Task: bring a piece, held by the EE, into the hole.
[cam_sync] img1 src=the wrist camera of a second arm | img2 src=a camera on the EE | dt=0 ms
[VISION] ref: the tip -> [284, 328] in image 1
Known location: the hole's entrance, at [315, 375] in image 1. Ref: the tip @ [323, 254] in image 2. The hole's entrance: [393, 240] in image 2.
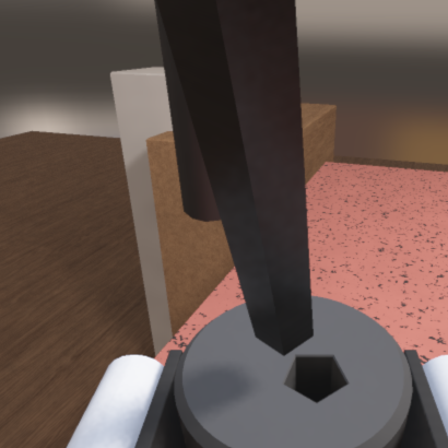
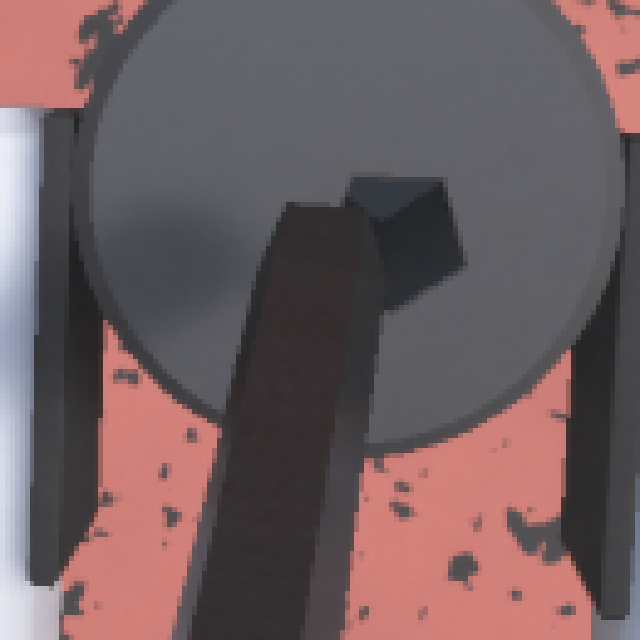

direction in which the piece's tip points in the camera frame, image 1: [0.06, 0.56, 0.82]
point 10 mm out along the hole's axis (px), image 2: [397, 269]
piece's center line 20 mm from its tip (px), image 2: [286, 458]
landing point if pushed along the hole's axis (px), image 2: [325, 230]
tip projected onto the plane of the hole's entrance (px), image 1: [285, 373]

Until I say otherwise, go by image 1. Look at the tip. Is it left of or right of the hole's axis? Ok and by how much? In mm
4.2 mm left

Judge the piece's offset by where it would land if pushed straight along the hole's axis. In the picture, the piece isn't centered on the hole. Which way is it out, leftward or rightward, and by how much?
Leftward, 4.2 mm

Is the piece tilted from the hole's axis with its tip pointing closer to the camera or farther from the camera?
farther

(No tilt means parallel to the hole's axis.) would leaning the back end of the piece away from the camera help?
yes

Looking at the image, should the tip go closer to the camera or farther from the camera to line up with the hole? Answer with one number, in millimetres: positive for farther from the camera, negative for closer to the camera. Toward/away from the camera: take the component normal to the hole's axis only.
-0.3

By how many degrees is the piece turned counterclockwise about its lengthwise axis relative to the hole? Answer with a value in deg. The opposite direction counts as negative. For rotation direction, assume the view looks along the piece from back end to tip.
-1

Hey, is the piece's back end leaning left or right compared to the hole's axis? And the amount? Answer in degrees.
3° left

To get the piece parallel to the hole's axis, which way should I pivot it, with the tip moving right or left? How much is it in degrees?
3° left

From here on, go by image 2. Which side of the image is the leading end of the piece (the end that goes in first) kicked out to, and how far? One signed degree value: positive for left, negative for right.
-4°

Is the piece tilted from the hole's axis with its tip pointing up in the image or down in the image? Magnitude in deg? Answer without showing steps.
20° up

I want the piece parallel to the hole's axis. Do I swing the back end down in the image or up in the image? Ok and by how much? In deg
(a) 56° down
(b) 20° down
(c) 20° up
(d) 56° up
c
